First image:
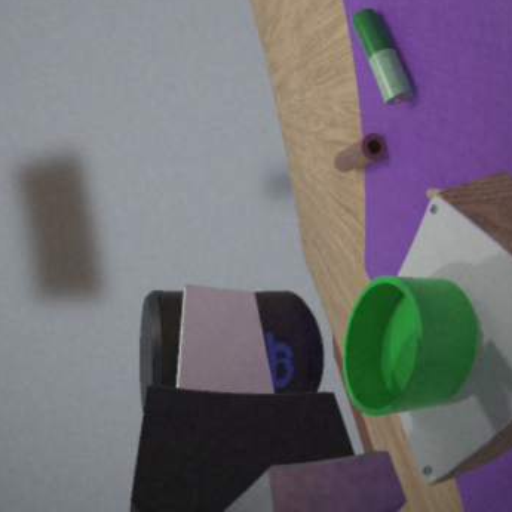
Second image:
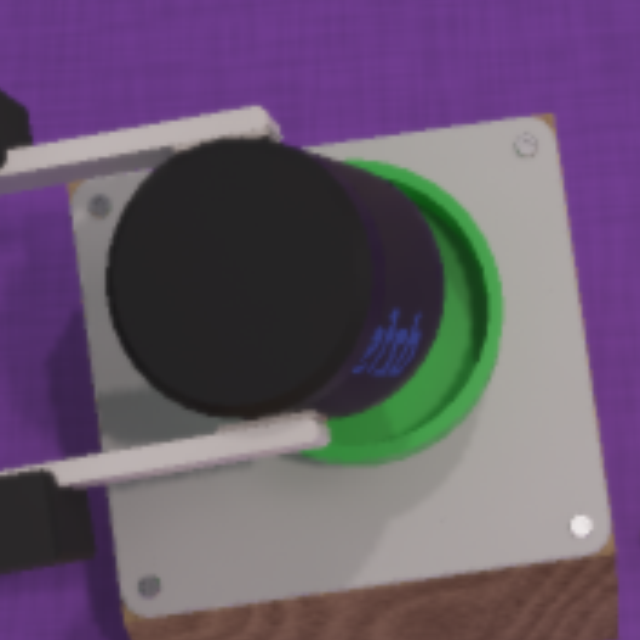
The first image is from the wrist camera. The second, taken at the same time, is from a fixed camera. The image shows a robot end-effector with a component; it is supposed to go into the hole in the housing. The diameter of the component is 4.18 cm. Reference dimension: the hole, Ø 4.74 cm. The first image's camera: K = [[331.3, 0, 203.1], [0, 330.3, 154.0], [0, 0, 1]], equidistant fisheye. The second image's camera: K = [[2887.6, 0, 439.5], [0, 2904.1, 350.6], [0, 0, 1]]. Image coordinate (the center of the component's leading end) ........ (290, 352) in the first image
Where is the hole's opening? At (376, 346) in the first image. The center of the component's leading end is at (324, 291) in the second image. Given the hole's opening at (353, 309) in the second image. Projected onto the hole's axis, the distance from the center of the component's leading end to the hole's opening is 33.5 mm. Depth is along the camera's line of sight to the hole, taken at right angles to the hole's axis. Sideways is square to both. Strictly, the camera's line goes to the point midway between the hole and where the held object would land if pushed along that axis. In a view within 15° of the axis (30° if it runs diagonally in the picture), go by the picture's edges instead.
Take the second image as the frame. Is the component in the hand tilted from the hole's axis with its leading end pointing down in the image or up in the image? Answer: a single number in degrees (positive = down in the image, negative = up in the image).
-3
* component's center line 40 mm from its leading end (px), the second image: (245, 278)
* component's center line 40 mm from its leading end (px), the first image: (164, 360)
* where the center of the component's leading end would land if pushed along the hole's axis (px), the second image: (334, 311)
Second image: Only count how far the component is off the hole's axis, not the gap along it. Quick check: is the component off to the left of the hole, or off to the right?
It's off to the left.
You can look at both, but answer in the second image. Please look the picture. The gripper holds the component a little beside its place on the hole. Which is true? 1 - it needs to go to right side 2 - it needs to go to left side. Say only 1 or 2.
1
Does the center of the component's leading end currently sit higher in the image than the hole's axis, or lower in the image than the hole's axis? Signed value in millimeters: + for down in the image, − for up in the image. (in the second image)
0.3
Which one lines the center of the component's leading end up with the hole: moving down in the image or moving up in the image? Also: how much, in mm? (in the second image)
up, 0.3 mm
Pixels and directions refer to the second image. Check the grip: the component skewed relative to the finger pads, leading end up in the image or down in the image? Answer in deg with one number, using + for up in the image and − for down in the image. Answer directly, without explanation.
1
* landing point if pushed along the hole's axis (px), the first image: (378, 352)
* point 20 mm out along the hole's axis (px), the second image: (348, 297)
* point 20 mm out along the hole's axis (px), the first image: (326, 346)
